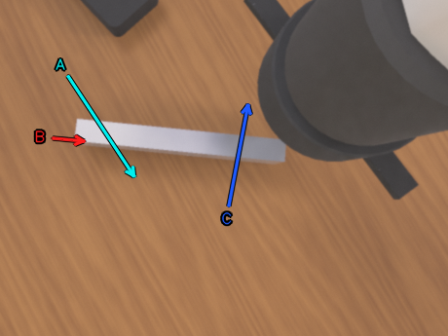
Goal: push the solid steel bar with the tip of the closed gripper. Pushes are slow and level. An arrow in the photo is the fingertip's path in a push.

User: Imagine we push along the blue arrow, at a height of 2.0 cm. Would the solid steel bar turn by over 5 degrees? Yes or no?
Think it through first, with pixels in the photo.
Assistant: The push goes from [228, 205] to [247, 105].
In the photo, it goes mostly up.
The center of mass is at [180, 142].
The push's line passes right of the center of mass.
Pushing up, right of the center of mass, turns it counterclockwise.
Answer: Yes
